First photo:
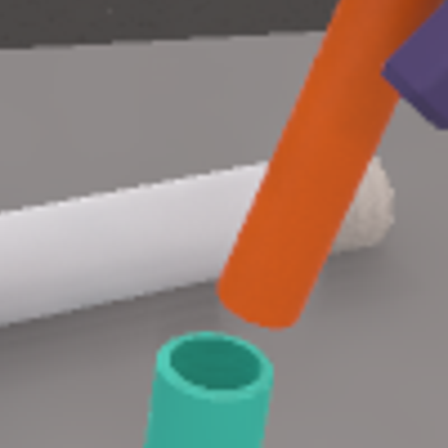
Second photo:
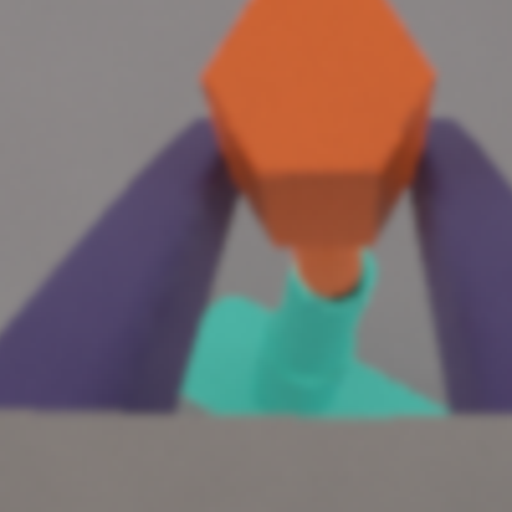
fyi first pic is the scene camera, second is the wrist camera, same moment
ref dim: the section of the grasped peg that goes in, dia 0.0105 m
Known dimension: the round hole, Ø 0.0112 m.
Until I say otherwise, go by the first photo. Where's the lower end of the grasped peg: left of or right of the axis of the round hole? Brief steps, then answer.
Tip at (258,300), round hole at (215,363)
Gap along the axis ≈ 9.8 mm
Pushed straight in, it lands at (247,368)
Its miss has a component of 31.5 px right
Scale that way ≈ 8.35 px/mm
Offset = 31.5 / 8.35 = 3.8 mm
=> Right

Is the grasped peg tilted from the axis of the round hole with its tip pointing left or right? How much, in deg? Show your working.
Tip at (258,300)
30 mm back along its center line: (350,92)
If it were straight, that would be at (294,76)
The difference has a component of 58.1 px right
At about 8.92 px/mm, that's 58.1 / 8.92 = 6.5 mm
Its rear end leans asin(6.5 / 30) = 13° that way, so its tip points left
=> 13° left
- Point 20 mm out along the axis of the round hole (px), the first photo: (237,221)
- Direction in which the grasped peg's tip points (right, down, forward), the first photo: [-0.36, 0.78, 0.51]
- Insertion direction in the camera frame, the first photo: [-0.15, 0.84, 0.52]
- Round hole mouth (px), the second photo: (334,270)
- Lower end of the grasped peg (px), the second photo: (328,263)
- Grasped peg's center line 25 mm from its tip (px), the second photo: (326,223)
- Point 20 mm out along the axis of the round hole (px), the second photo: (352,220)
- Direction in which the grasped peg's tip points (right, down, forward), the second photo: [0.00, 0.30, 0.95]
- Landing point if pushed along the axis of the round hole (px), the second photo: (320,286)

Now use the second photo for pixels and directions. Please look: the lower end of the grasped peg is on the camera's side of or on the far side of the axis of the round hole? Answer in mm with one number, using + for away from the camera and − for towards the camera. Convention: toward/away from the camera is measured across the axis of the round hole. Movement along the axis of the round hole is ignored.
-3.6
